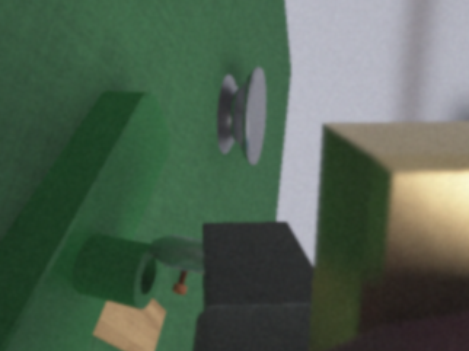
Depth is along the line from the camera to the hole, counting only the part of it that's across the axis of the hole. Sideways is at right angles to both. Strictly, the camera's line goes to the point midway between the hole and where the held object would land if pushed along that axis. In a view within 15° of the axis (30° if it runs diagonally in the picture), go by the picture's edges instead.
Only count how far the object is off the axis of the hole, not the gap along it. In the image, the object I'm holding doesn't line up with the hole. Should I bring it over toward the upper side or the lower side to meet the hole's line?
lower
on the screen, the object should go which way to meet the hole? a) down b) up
a
